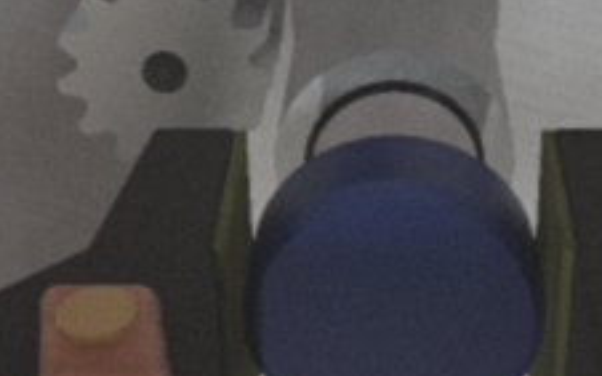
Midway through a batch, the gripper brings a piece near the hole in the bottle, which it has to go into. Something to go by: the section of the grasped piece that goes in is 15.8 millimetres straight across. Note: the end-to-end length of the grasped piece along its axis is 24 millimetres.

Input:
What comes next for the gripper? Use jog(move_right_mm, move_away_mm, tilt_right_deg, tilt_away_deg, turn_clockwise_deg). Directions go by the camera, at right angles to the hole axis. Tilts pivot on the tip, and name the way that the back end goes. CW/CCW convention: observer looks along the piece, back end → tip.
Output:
jog(0.0, 0.2, 0, 0, 0)
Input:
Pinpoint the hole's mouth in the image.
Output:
x=394, y=163
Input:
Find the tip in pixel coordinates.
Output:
x=394, y=167
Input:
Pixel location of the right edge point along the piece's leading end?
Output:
x=476, y=167
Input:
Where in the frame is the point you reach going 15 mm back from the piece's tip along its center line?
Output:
x=394, y=255
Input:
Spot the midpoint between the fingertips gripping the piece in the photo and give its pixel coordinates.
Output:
x=394, y=257
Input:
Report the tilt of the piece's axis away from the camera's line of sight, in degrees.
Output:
27.1
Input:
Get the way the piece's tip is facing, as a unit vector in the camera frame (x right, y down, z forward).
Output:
[0.00, -0.36, 0.93]
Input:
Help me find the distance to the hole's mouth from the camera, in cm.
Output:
12.2 cm
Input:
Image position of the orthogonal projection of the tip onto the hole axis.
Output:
x=394, y=169
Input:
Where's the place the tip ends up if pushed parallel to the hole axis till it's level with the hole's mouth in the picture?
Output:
x=394, y=161
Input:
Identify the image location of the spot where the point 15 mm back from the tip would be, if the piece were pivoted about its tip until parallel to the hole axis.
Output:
x=394, y=255
